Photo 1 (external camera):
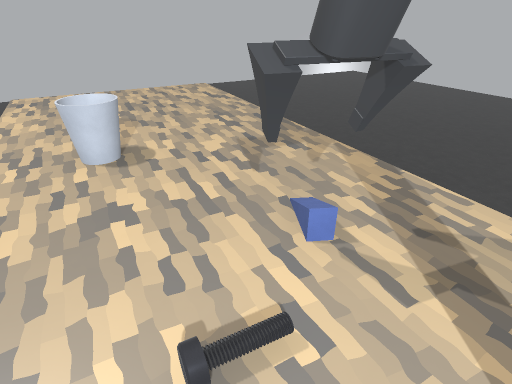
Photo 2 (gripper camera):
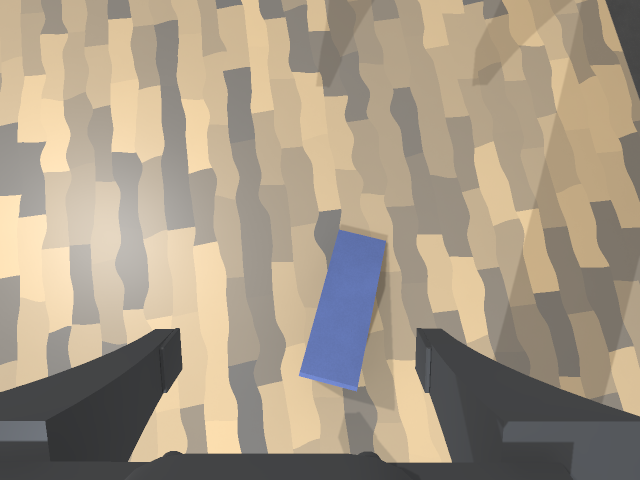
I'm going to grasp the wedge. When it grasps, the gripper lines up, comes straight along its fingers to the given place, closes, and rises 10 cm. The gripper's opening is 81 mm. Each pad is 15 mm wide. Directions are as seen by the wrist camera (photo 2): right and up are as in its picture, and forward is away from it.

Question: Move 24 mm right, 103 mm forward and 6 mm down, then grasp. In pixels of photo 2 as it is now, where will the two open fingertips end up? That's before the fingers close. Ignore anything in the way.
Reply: (276, 317) and (420, 317)

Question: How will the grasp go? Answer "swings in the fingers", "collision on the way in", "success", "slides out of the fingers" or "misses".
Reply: success

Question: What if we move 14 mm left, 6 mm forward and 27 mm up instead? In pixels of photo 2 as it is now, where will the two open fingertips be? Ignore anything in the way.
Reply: (148, 270) and (374, 269)

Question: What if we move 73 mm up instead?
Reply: (181, 139) and (415, 137)

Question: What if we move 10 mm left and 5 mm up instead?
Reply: (152, 334) and (386, 334)

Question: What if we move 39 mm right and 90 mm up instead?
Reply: (295, 89) and (530, 87)

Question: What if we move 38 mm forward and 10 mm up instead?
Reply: (207, 304) and (397, 303)

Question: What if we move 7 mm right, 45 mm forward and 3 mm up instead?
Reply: (227, 318) and (411, 318)

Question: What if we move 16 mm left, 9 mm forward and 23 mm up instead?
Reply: (143, 280) and (365, 279)
